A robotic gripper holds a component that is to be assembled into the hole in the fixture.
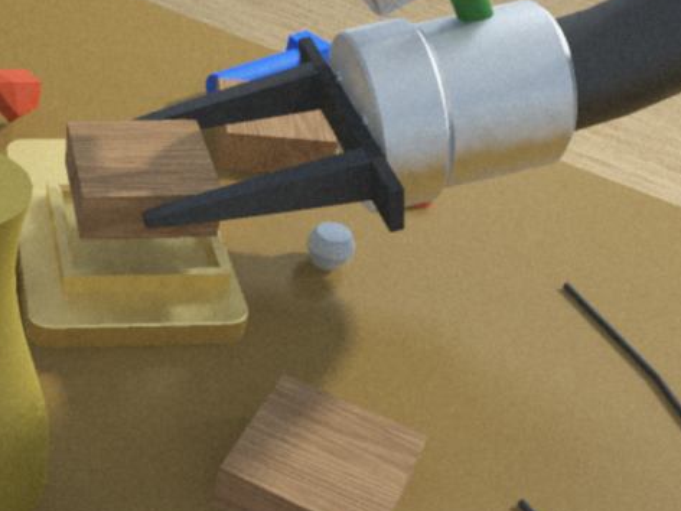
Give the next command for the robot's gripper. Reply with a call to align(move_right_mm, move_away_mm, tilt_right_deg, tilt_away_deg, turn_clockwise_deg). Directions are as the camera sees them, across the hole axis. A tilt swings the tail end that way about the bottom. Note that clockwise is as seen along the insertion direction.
align(0.3, 0.1, 1, 1, 0)
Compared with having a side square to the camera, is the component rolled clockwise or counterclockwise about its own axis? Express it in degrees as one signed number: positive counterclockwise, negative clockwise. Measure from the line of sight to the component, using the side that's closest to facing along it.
+12.6
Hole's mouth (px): (135, 224)
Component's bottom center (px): (138, 198)
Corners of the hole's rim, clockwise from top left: (61, 186), (187, 186), (214, 264), (77, 266)
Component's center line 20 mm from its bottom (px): (142, 158)
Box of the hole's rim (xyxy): [61, 186, 214, 266]
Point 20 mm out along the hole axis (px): (140, 185)
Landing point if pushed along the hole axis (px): (134, 224)
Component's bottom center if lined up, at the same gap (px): (139, 198)
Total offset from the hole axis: 0.3 mm
